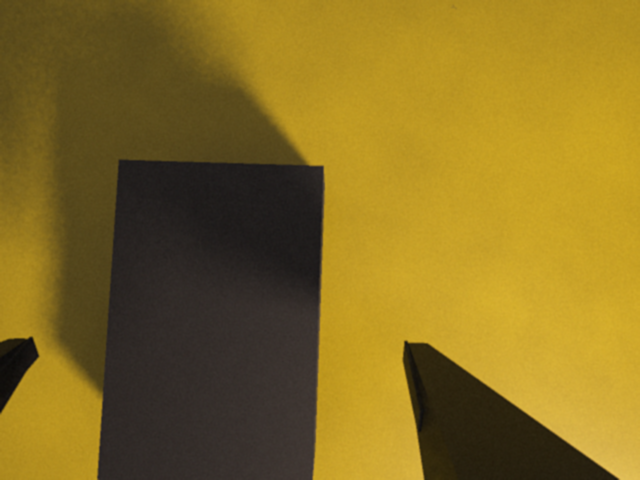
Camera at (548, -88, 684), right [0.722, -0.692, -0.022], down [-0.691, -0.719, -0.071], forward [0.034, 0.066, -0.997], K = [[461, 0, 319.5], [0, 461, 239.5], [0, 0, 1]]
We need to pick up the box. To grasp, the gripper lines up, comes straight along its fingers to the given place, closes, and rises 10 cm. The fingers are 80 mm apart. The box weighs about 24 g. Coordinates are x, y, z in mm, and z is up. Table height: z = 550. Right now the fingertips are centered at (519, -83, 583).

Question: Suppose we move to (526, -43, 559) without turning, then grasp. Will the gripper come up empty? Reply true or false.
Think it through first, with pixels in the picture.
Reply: Open fingertips: (18, 207) and (305, 208)
Their height above the table: 9 mm
Way in: a finger hits the box at (303, 249).
Answer: true
